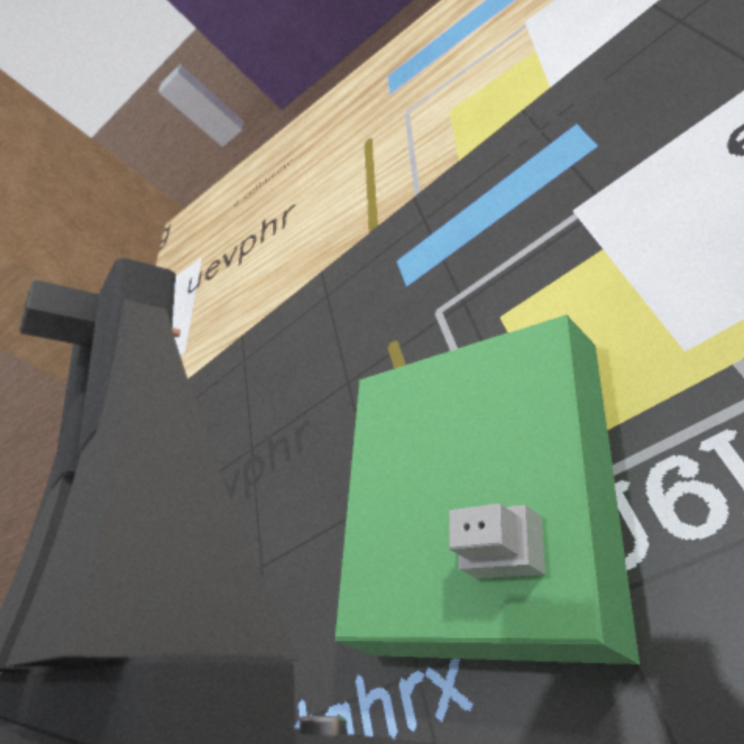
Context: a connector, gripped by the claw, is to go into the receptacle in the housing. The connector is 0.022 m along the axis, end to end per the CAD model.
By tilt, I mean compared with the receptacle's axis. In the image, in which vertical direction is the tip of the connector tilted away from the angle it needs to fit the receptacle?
Up

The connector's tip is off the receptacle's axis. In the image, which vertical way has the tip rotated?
Up

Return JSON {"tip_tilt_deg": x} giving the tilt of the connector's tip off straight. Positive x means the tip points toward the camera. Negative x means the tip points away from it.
{"tip_tilt_deg": 9.0}

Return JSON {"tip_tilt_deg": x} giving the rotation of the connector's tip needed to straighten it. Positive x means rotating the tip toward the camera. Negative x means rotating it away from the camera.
{"tip_tilt_deg": -9.0}
